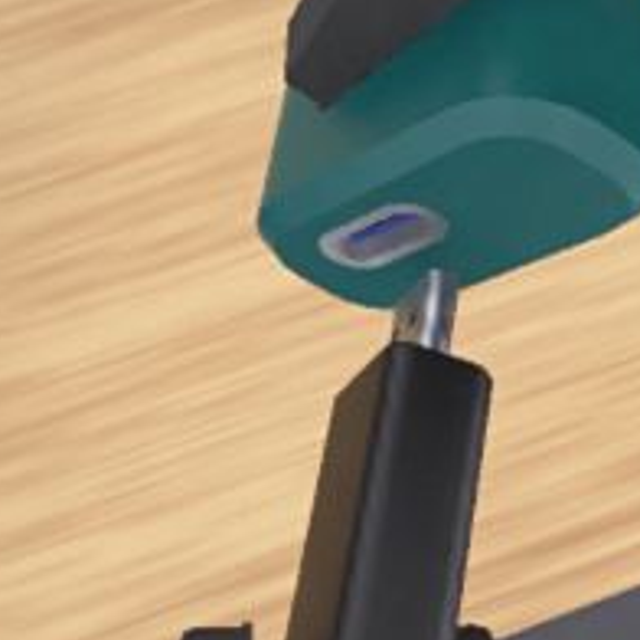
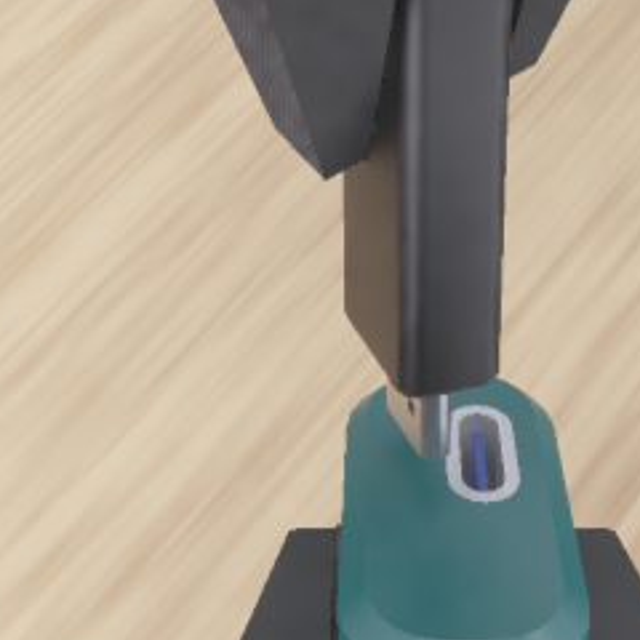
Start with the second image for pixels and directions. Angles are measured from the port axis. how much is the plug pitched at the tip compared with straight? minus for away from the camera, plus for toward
+3°

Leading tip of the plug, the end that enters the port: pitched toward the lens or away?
Toward the lens

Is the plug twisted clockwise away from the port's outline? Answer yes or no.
No

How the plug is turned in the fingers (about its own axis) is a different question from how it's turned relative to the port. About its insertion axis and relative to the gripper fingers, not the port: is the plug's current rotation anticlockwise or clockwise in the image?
clockwise

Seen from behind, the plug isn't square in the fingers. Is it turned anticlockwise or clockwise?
clockwise

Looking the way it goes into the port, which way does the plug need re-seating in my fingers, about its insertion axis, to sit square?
Counterclockwise

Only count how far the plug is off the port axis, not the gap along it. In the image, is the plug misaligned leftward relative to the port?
Yes

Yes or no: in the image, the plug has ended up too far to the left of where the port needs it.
Yes
